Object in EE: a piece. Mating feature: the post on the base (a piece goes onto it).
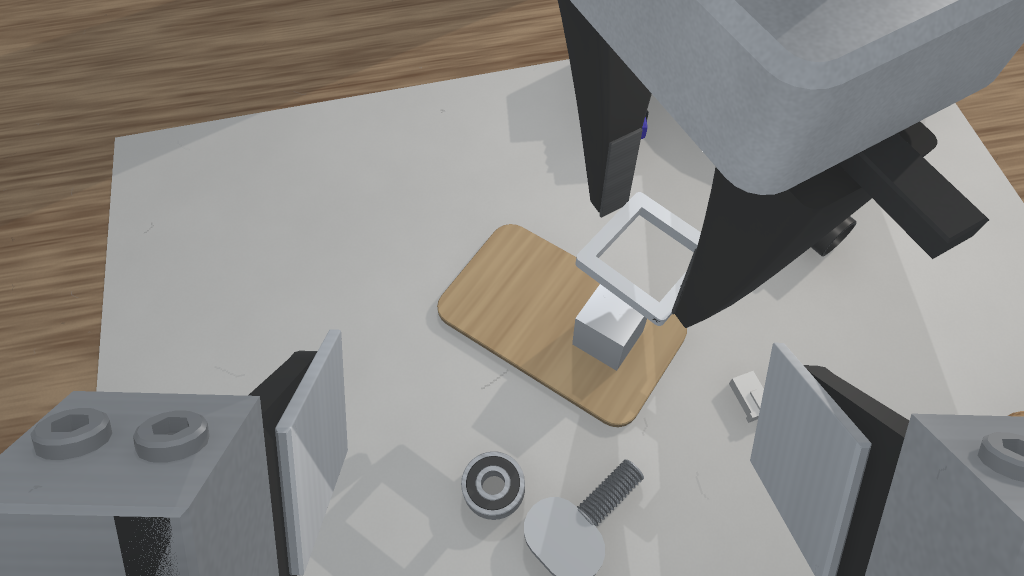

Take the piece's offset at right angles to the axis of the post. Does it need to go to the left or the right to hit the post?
left

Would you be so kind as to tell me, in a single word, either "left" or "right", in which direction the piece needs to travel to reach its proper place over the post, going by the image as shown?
left

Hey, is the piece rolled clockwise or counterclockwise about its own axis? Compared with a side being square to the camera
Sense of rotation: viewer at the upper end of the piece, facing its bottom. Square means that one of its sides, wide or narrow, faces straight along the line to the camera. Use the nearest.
clockwise

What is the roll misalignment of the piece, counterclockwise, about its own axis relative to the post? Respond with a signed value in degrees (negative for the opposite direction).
-6

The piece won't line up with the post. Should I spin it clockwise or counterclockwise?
Spin it 6° counterclockwise.

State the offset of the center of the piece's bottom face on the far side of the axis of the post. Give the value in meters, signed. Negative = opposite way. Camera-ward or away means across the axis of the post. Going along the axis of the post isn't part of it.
0.0065

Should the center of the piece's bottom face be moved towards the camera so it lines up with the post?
yes

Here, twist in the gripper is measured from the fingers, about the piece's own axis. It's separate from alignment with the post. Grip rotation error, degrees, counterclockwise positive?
+20°
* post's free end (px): (613, 311)
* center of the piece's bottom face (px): (647, 260)
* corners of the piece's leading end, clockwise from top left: (636, 198), (721, 256), (659, 328), (573, 264)
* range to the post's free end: 26.4 cm
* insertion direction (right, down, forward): [0.03, 0.47, 0.88]
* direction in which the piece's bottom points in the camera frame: [-0.01, 0.45, 0.89]
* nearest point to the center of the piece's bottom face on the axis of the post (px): (622, 271)
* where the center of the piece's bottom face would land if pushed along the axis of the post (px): (636, 301)
